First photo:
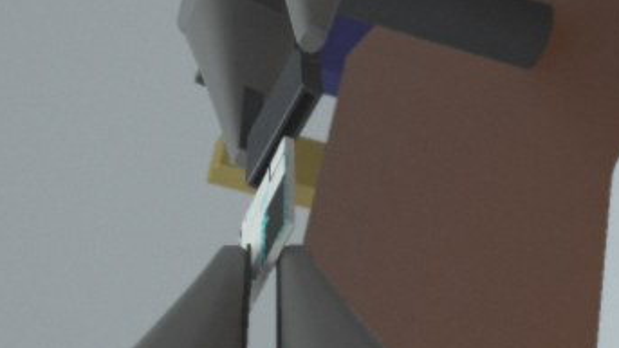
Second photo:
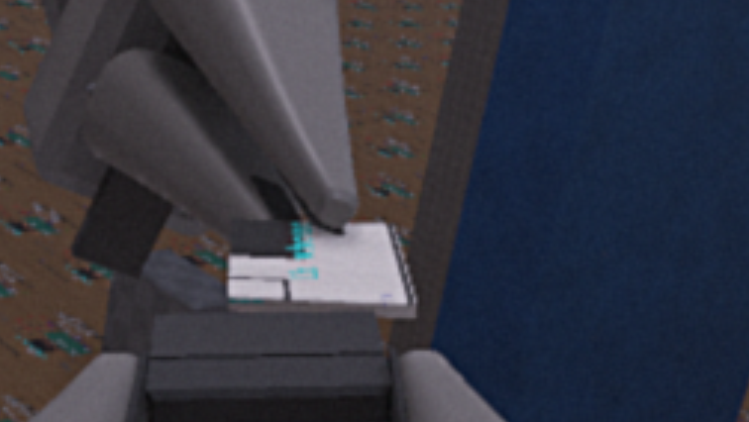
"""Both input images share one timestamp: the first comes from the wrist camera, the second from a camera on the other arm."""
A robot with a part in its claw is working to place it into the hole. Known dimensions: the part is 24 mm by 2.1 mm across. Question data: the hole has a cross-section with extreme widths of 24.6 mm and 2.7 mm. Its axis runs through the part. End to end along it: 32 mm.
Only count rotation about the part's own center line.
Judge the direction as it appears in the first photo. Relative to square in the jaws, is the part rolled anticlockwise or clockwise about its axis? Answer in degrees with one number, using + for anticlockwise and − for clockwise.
-23

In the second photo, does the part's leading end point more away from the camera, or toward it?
toward
